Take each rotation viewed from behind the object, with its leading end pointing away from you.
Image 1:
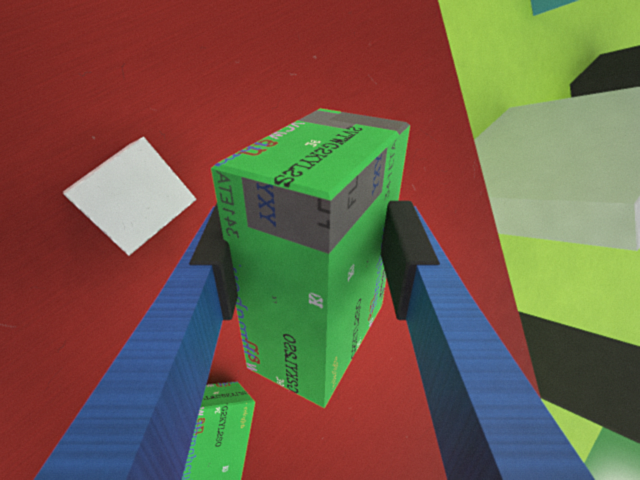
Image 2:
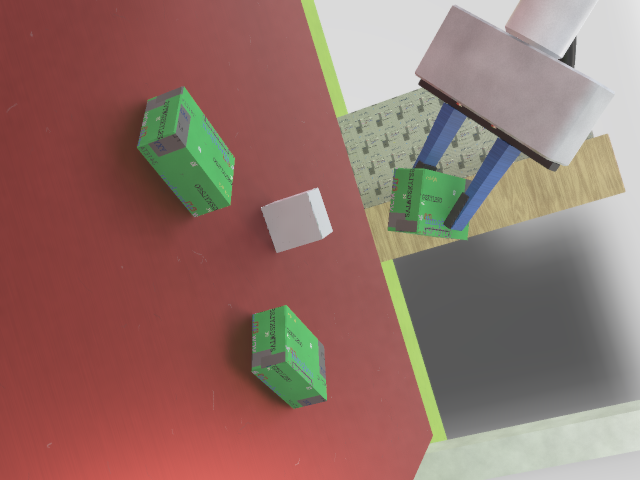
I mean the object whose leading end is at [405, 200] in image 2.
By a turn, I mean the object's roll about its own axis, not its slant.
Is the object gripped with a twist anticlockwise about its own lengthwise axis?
No
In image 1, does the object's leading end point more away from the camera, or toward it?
Away
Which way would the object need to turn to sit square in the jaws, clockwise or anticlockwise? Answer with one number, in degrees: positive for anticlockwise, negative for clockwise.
29
